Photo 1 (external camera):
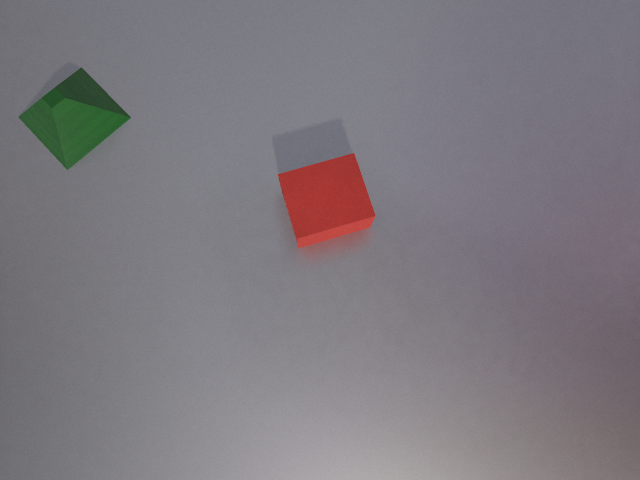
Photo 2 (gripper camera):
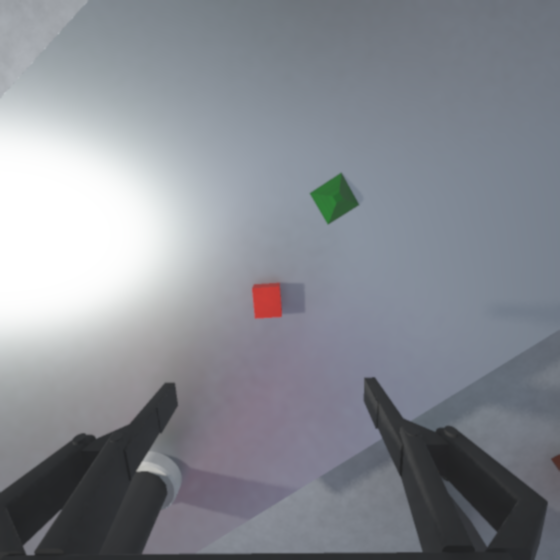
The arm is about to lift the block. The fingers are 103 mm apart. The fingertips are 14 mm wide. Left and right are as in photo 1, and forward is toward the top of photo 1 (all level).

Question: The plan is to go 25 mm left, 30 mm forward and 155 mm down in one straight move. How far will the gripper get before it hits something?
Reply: All the way
